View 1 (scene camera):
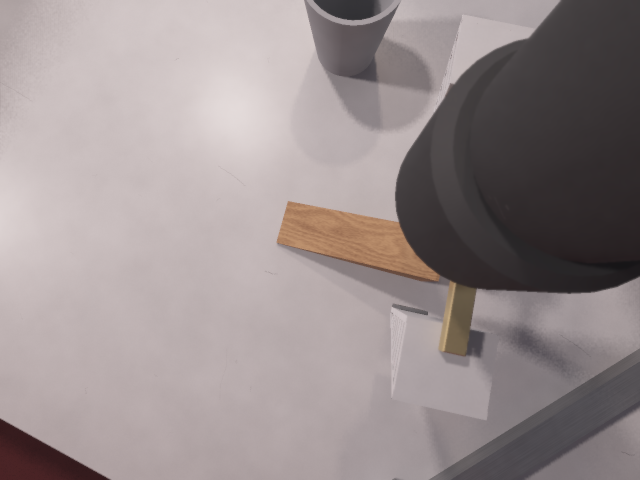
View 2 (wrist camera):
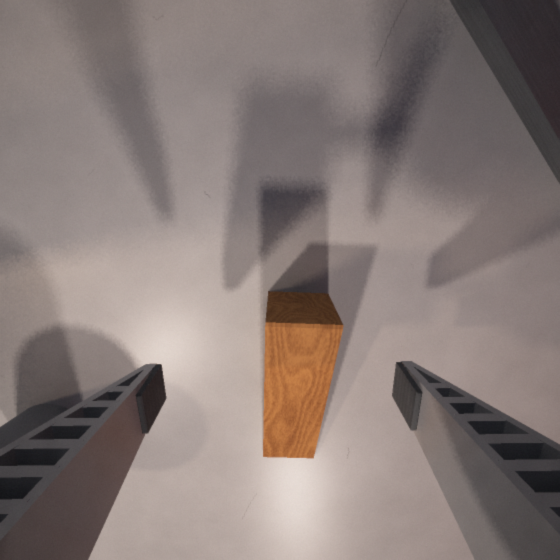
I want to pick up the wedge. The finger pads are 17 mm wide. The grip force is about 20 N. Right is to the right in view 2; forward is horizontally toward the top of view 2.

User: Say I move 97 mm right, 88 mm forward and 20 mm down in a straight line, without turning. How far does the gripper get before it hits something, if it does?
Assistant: All the way
